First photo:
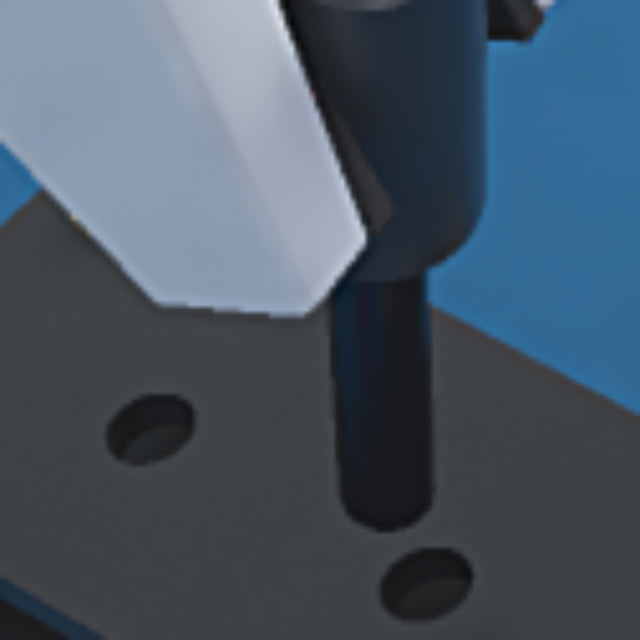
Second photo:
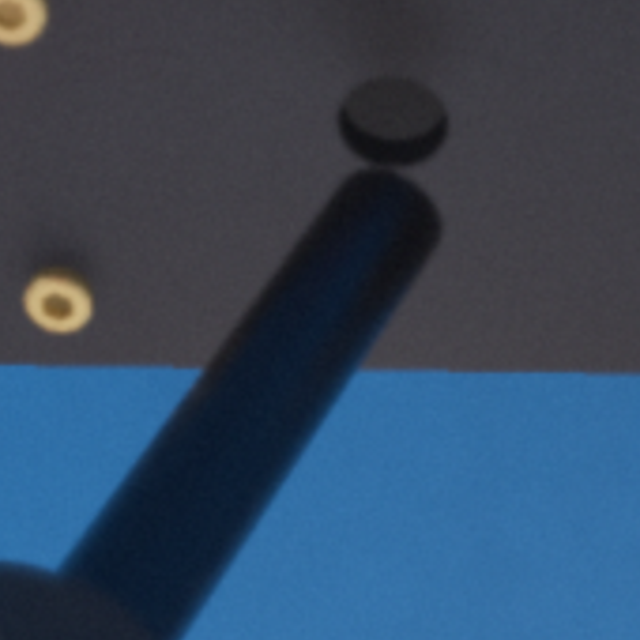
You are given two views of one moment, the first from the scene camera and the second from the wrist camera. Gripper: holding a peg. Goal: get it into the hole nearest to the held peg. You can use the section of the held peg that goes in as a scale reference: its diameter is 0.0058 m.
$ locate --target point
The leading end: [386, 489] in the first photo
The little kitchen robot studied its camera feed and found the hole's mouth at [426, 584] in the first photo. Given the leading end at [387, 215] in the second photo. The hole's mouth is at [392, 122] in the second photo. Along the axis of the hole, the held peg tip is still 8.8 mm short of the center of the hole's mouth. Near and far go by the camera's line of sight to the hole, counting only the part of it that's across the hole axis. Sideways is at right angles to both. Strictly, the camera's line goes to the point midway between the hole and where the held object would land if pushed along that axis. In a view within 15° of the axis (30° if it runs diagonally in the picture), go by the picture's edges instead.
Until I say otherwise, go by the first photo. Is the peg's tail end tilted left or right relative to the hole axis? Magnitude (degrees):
right, 10 deg

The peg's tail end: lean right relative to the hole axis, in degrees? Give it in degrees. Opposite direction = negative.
10

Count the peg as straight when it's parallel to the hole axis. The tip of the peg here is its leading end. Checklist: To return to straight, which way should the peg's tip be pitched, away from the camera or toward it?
The tip should be pitched 17° toward the camera.

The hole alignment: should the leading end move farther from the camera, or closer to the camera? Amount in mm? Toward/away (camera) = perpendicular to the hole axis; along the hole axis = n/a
closer, 0.1 mm

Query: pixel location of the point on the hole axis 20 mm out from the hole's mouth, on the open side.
[333, 365]

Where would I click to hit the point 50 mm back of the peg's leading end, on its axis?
[366, 25]

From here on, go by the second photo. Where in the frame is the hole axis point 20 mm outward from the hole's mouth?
[378, 350]

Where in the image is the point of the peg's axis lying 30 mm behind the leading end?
[116, 609]

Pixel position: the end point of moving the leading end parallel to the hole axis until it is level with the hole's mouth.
[393, 124]

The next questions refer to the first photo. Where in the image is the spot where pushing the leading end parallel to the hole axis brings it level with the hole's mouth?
[426, 583]
